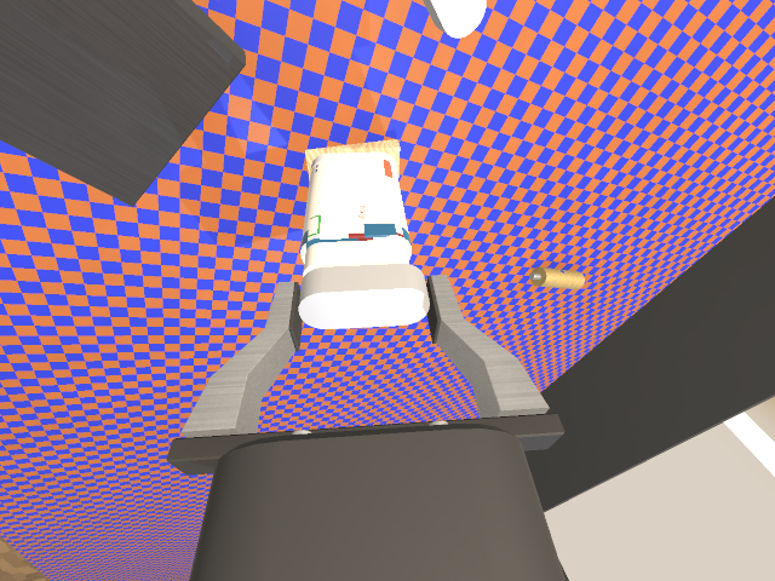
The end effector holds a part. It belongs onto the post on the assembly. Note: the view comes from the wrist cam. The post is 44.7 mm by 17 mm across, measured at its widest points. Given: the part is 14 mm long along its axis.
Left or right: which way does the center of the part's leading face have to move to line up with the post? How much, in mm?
2 mm left

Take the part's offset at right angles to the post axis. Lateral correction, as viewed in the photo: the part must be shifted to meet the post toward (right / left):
Left

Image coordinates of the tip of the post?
(357, 276)

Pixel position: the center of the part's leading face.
(363, 284)

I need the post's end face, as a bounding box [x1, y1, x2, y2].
[303, 260, 410, 291]

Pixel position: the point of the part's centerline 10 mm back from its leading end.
(364, 302)

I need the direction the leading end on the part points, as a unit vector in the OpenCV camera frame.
[-0.07, -0.71, 0.70]

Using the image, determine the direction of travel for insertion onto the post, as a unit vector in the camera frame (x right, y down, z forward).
[-0.07, -0.72, 0.69]

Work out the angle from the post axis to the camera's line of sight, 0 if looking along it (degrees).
46

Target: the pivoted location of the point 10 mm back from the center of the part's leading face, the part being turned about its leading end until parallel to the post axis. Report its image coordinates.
(364, 303)

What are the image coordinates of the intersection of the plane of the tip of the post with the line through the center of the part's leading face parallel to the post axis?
(363, 274)
